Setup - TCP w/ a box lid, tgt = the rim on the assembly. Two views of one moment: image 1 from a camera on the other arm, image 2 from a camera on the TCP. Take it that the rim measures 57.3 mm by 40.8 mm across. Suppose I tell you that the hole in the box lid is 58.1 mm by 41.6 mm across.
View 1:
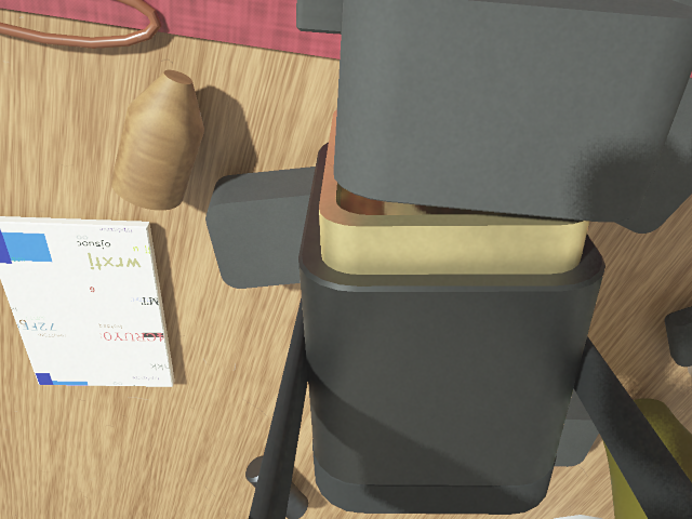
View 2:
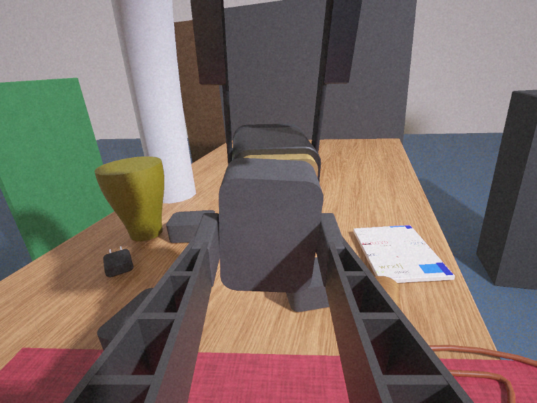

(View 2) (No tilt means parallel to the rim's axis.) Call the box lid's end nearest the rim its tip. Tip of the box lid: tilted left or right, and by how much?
Right by 5°
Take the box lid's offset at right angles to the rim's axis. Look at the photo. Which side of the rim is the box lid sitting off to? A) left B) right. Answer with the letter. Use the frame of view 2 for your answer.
A
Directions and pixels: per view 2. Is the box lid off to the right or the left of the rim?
It's off to the left.
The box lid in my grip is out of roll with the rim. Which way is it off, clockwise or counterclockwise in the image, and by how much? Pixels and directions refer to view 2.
Clockwise, by 3°.
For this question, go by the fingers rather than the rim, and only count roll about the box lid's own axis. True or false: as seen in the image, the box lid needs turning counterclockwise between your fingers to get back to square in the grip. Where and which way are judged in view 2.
True
